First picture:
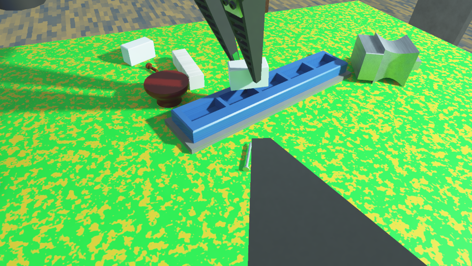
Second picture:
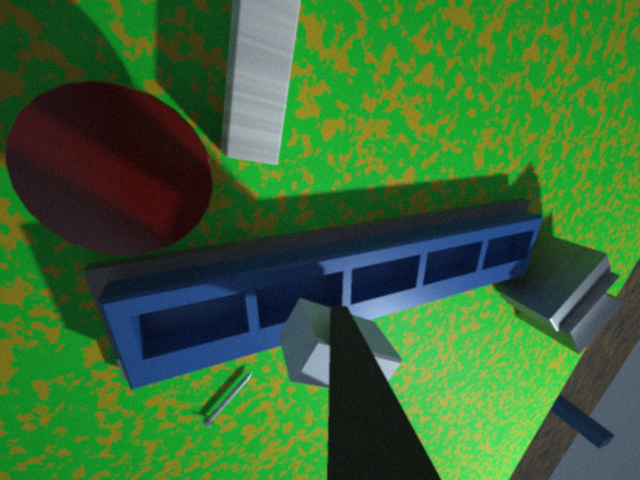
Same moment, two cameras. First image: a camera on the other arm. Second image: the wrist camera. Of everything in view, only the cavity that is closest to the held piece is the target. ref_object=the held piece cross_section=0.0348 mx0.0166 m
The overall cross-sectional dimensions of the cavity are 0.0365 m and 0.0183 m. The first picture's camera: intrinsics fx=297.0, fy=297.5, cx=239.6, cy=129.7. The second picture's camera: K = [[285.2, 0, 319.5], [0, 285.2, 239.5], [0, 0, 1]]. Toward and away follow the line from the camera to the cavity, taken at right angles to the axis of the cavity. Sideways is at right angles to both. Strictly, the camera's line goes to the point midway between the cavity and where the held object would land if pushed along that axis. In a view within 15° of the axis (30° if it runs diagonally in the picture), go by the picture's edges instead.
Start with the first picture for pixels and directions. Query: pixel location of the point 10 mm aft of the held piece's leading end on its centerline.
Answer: [248, 75]
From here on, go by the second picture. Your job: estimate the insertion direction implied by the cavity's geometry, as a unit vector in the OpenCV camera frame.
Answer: [-0.39, -0.36, 0.85]
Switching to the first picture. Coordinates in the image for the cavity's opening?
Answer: [239, 94]
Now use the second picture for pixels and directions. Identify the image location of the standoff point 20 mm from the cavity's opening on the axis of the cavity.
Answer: [321, 329]
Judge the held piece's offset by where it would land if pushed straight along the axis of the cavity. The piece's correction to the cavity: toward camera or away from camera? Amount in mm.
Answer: Toward camera, 8 mm.
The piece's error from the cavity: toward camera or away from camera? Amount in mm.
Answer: Away from camera, 8 mm.
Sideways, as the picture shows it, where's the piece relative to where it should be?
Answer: Too far right
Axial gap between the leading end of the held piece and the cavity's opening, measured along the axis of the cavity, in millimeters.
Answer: 13 mm
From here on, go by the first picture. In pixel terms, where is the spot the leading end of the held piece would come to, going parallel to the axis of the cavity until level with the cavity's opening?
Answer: [247, 95]
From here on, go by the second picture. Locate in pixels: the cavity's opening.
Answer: [302, 299]
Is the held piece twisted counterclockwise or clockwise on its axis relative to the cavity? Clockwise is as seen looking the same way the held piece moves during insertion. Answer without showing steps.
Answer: Clockwise
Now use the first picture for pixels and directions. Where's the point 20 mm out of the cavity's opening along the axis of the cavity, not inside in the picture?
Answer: [239, 76]
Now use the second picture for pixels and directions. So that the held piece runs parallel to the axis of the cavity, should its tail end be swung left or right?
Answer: Right
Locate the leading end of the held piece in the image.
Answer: [328, 326]
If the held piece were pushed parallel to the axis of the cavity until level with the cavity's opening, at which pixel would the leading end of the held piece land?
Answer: [316, 308]
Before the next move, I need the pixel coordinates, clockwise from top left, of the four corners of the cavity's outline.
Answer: [255, 289], [343, 270], [342, 307], [259, 329]
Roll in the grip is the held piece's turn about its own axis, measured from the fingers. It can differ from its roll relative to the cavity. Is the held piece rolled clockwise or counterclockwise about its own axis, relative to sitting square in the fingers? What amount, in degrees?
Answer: 30 degrees clockwise
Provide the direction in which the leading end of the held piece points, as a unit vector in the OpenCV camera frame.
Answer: [-0.29, -0.37, 0.88]
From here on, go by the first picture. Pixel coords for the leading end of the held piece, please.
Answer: [248, 84]
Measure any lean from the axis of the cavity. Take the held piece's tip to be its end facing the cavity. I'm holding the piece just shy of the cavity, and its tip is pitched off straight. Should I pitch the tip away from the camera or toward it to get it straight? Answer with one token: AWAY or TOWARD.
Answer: TOWARD
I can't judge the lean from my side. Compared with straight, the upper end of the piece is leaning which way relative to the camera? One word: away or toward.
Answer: toward
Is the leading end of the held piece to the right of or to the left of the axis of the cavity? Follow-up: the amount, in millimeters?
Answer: 8 mm right
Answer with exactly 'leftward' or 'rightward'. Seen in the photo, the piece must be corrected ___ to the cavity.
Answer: leftward
